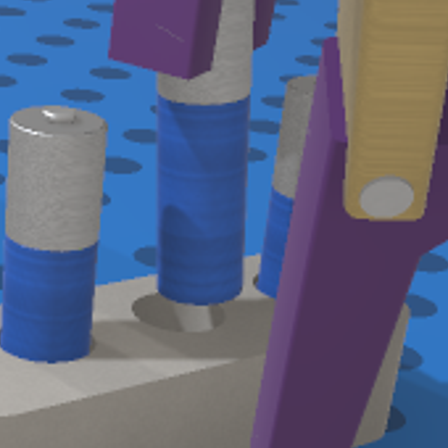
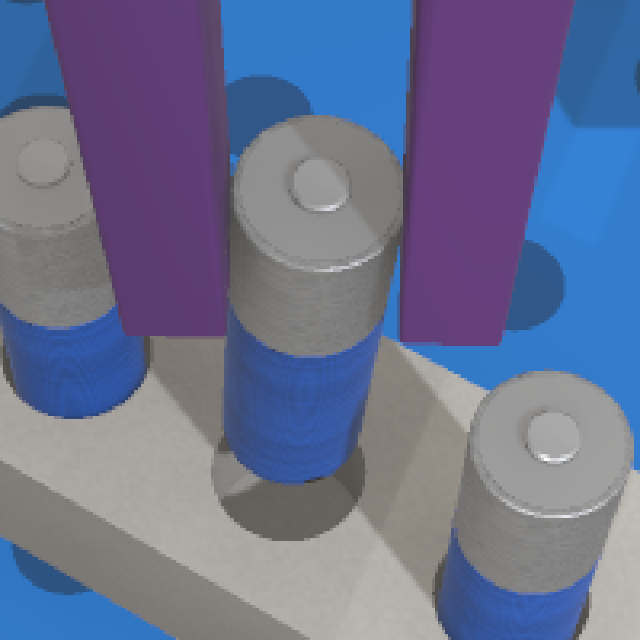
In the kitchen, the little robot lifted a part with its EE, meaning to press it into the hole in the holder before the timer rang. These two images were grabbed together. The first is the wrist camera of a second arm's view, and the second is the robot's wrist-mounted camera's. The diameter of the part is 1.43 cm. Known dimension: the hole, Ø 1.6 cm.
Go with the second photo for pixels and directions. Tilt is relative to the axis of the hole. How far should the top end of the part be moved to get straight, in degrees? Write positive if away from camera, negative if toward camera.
+5°

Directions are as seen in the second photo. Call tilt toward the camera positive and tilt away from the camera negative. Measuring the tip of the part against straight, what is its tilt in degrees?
-5°

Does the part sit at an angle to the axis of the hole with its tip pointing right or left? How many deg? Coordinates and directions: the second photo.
Left, 2°

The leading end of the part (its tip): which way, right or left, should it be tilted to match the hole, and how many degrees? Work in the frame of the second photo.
Right, 2°

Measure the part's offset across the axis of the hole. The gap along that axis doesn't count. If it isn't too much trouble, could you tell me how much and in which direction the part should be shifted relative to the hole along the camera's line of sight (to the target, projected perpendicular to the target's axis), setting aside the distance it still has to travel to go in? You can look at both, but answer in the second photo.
3.3 mm toward the camera

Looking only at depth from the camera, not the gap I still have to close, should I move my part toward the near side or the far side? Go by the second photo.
Toward the near side.
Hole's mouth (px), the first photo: (178, 311)
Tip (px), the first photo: (199, 289)
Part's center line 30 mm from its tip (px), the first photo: (203, 107)
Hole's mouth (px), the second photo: (288, 470)
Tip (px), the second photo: (291, 420)
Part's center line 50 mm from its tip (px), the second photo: (320, 189)
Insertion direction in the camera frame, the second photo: [-0.04, 0.48, 0.88]
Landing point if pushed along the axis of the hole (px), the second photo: (291, 442)
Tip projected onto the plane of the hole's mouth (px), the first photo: (196, 316)

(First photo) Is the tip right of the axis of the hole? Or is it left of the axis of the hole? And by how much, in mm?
Right, 3.0 mm
